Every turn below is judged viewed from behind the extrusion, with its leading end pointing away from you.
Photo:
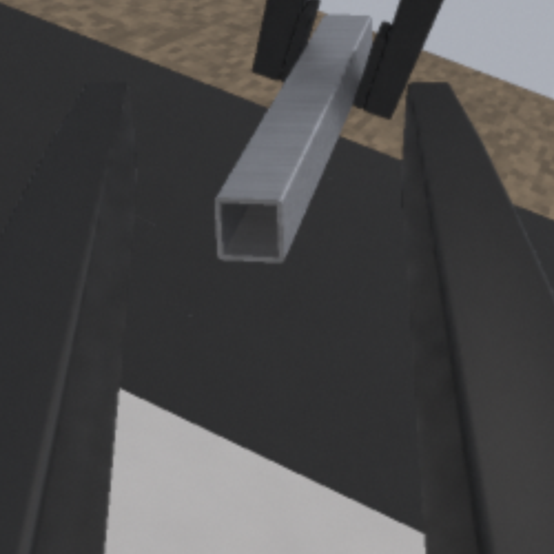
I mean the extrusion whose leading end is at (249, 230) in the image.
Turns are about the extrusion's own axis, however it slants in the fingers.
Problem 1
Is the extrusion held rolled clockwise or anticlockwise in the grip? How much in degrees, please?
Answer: clockwise, 18.3°
